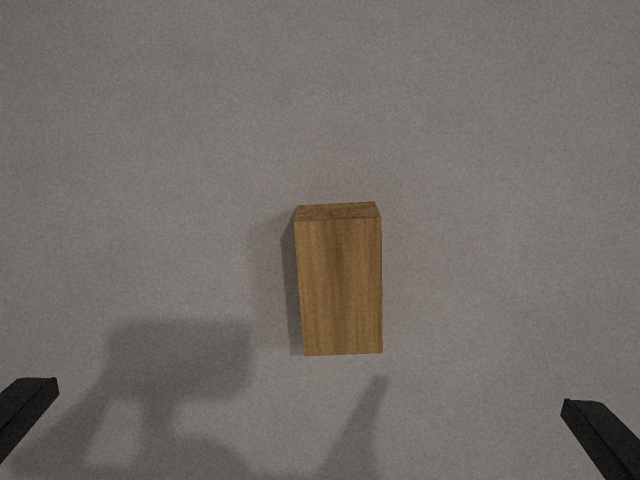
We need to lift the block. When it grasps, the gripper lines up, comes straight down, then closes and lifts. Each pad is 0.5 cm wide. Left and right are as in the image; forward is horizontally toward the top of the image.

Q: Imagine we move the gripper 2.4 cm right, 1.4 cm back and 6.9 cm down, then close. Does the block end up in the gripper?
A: No

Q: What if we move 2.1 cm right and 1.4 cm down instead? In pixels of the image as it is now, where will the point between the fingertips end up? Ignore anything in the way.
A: (395, 360)

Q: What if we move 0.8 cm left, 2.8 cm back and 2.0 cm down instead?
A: (285, 430)

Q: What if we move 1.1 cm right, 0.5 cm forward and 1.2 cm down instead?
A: (359, 343)
